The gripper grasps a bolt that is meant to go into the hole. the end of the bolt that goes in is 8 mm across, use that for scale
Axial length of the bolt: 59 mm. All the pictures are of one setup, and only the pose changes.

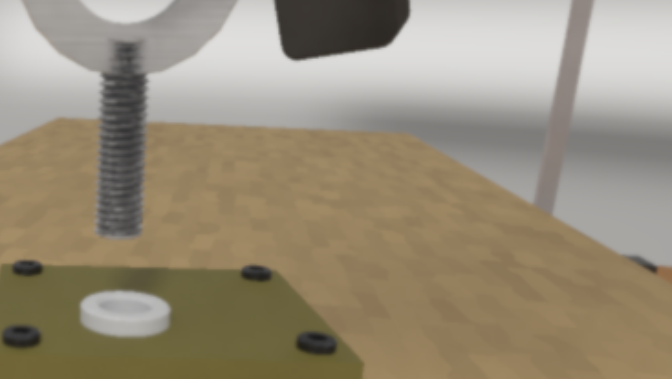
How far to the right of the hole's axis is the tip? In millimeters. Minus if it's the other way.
-2
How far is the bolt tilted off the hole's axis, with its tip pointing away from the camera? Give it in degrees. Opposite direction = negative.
+3
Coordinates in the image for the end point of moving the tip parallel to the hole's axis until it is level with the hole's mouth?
[114, 303]

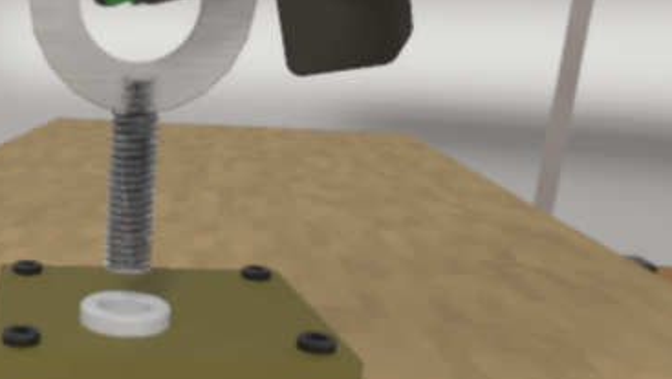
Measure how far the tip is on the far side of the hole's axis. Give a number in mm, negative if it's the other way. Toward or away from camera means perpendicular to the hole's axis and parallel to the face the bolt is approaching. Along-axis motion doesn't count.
0
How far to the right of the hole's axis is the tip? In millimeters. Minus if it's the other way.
0
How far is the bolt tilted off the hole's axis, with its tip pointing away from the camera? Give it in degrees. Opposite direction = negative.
0
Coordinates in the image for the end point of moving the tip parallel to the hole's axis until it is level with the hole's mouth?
[125, 304]

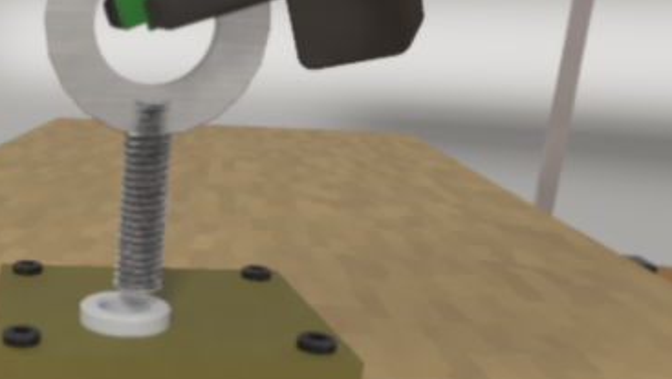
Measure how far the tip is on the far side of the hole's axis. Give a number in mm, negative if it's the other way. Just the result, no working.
+1
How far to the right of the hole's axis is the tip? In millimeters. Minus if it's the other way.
+2
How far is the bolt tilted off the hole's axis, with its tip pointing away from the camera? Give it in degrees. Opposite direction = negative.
+1
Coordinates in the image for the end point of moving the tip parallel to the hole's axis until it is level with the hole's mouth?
[136, 302]

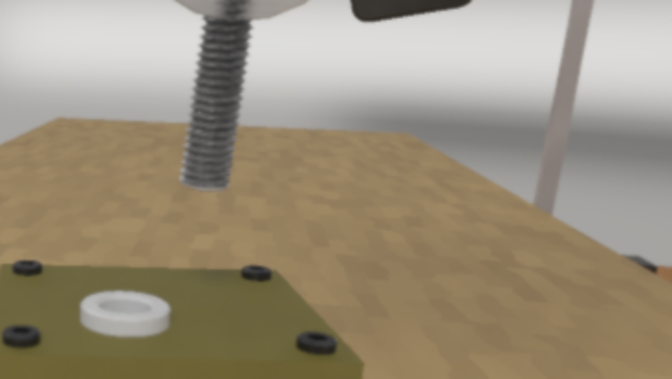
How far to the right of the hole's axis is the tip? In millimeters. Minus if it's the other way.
+11
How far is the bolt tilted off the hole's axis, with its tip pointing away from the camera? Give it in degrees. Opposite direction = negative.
+6
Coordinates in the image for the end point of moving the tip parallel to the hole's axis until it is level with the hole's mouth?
[194, 307]

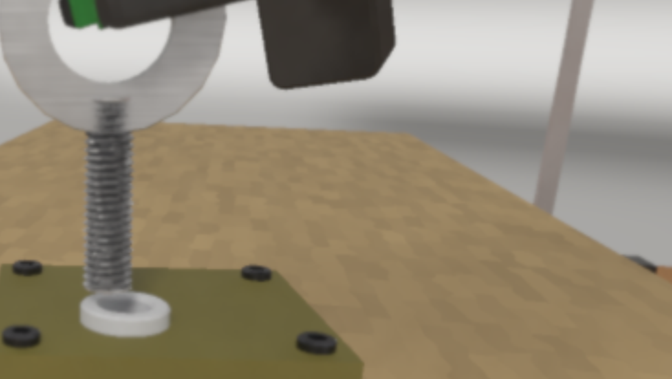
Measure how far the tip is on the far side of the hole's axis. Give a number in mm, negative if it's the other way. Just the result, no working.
-1
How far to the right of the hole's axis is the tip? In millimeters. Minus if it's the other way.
-3
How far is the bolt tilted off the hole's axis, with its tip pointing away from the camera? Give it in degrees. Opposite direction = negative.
0
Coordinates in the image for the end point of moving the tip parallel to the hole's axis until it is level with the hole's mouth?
[106, 305]
